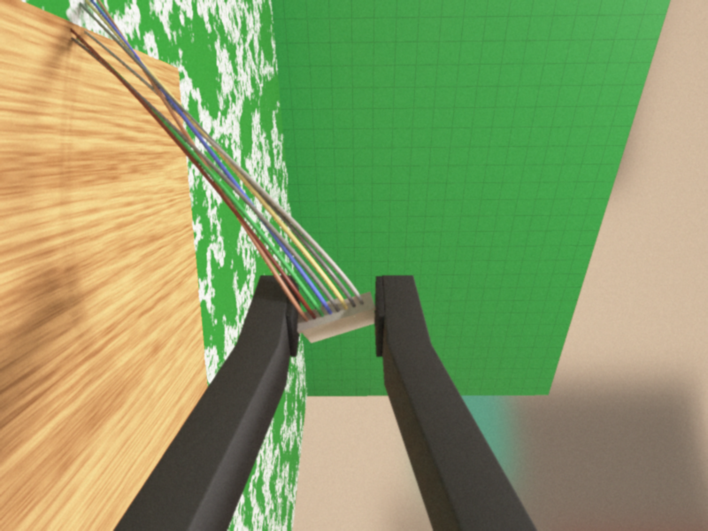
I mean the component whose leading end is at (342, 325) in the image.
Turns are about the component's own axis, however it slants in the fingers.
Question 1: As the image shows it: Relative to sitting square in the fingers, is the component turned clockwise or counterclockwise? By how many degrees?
16° counterclockwise
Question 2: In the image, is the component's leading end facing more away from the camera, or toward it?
away
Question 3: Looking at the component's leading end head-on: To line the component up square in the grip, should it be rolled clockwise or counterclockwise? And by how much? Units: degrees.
16° counterclockwise
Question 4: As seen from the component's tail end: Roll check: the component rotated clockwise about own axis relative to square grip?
no
